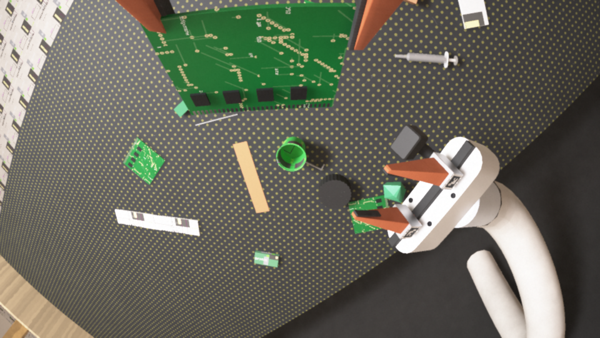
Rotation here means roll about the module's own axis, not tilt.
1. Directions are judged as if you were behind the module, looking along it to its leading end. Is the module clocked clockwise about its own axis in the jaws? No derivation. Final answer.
no

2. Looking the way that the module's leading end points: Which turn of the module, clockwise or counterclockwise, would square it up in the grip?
clockwise

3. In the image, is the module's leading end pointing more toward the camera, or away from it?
away

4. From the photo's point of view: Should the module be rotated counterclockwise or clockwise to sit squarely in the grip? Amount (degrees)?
clockwise, 5 deg
